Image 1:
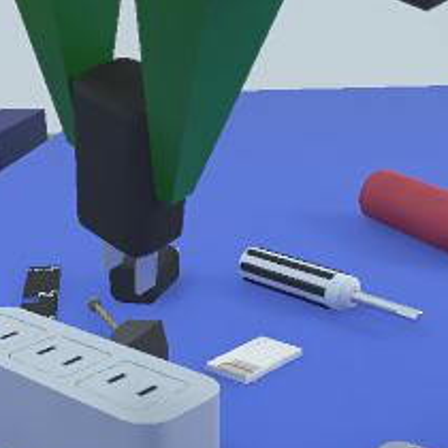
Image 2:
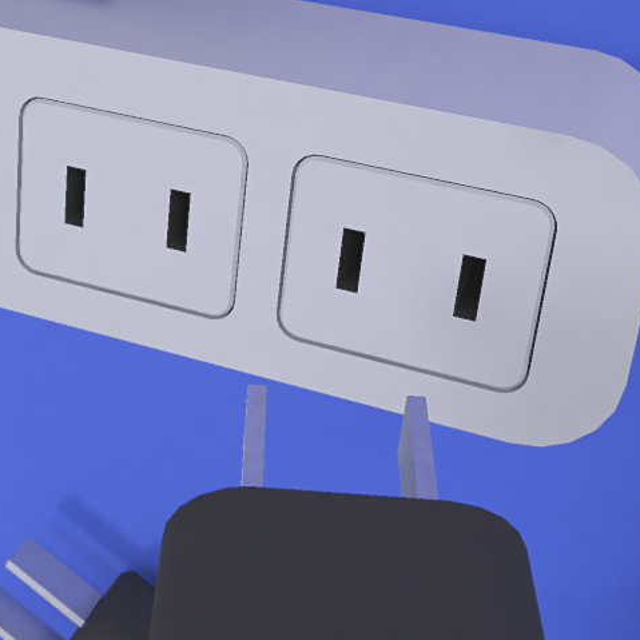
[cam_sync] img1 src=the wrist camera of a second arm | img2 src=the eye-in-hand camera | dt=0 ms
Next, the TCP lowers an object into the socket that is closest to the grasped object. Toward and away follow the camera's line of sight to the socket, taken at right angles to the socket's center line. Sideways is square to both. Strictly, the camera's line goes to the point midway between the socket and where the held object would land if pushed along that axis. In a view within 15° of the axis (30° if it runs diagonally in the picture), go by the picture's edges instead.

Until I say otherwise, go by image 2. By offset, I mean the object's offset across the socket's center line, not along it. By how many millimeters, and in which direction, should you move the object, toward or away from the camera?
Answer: 1.1 mm away from the camera
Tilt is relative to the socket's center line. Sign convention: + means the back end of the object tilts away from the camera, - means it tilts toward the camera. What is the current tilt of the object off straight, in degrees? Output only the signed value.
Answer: +6
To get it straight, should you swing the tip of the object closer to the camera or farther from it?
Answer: farther
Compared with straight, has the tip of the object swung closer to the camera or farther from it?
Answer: closer
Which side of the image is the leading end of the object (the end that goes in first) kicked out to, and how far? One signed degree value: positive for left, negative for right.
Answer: 20°
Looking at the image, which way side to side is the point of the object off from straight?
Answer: Left
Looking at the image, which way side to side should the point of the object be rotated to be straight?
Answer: Right
